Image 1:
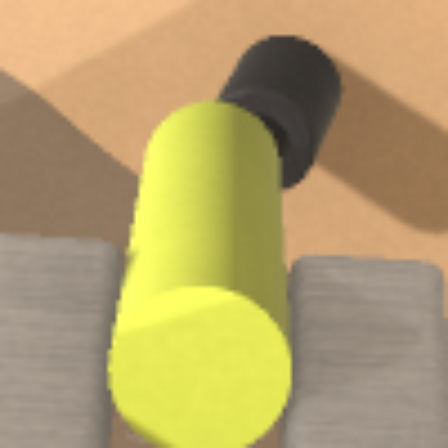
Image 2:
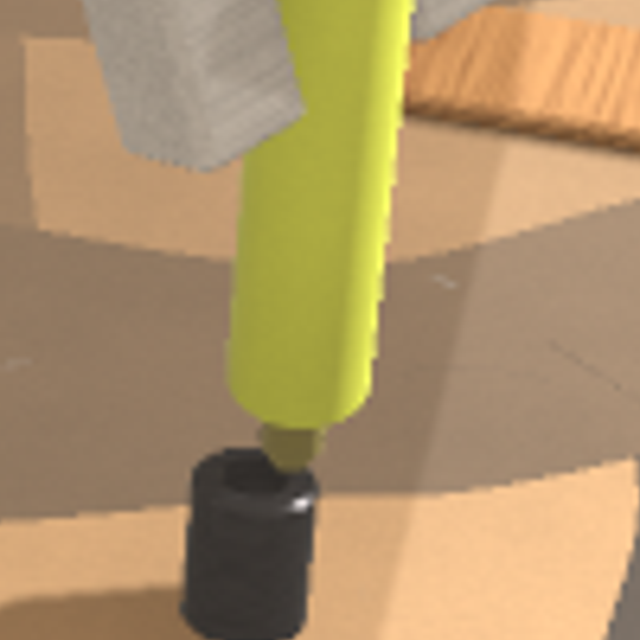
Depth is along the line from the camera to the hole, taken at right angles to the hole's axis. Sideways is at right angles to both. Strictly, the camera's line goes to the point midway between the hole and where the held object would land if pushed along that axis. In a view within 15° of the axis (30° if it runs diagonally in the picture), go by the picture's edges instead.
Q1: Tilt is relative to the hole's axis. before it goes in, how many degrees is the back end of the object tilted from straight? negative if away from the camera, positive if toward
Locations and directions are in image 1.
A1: +14°
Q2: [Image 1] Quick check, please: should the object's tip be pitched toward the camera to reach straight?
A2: Yes
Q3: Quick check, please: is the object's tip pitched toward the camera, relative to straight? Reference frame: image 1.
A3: No
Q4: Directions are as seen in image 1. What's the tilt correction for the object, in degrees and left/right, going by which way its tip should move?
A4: 7° right
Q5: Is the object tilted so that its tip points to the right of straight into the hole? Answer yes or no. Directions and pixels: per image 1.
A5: no
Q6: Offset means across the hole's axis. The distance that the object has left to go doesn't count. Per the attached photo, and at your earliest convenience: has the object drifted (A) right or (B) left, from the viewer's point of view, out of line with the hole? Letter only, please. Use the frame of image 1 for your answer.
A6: B
